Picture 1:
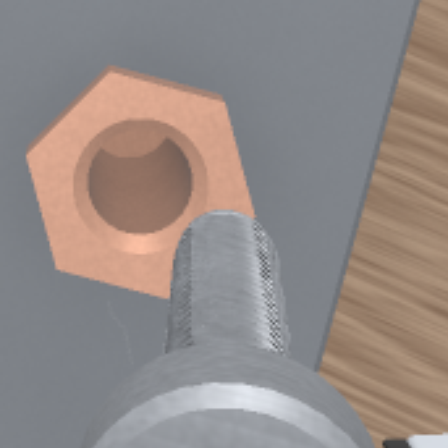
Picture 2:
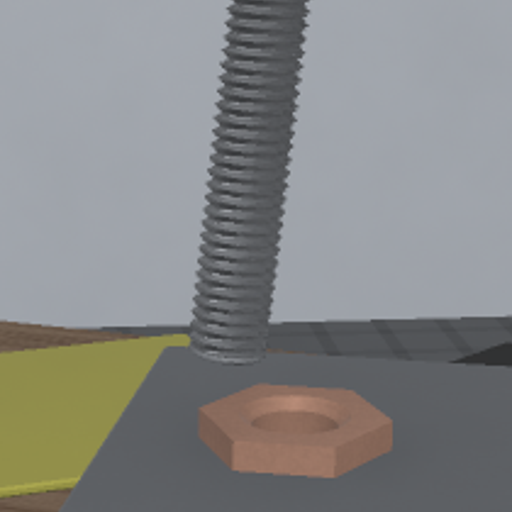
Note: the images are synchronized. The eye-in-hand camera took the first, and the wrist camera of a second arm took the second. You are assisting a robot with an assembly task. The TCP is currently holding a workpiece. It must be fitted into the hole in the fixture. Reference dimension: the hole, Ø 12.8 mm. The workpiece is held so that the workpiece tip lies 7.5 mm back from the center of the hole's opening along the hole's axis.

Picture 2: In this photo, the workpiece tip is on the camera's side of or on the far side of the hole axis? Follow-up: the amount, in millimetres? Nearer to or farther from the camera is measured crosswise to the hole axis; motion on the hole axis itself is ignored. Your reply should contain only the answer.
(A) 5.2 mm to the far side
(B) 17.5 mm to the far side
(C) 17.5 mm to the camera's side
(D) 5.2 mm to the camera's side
A

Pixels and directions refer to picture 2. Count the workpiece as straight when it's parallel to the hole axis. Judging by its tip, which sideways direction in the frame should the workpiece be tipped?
Right
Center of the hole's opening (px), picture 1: (140, 186)
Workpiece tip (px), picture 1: (225, 259)
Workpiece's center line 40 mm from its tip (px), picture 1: (227, 404)
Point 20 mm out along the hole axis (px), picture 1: (149, 236)
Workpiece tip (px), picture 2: (226, 352)
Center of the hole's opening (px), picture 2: (295, 414)
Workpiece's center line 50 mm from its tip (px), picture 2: (268, 13)
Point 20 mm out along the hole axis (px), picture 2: (298, 282)
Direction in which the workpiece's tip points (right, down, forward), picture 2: [-0.11, 0.95, 0.29]
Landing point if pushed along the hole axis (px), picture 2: (226, 400)
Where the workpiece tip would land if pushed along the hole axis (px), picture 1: (219, 239)
